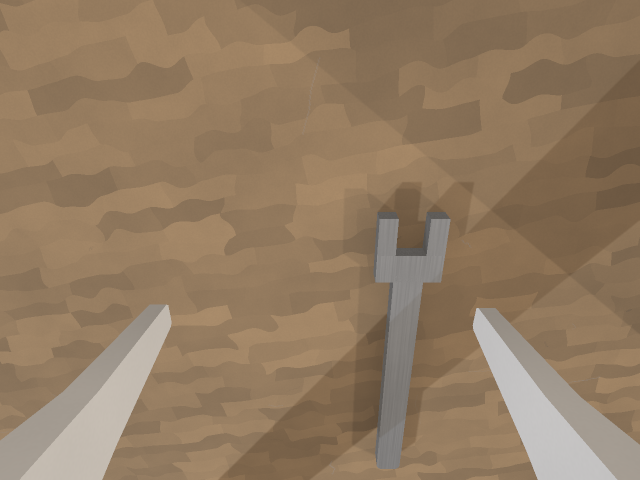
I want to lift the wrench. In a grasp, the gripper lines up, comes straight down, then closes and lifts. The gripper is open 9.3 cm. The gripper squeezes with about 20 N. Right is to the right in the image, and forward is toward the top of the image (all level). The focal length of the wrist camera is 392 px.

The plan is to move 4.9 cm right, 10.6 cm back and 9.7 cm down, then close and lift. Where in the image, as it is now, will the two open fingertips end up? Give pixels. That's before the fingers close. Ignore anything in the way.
[326, 358] and [470, 359]

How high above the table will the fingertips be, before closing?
0.7 cm

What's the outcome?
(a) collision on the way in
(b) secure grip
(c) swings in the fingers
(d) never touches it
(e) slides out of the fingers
b

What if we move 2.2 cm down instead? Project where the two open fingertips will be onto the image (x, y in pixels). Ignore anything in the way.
[192, 276] and [453, 278]

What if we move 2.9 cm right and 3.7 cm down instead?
[276, 256] and [515, 258]

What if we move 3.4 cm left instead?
[60, 313] and [364, 316]

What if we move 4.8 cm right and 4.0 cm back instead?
[326, 407] and [594, 411]
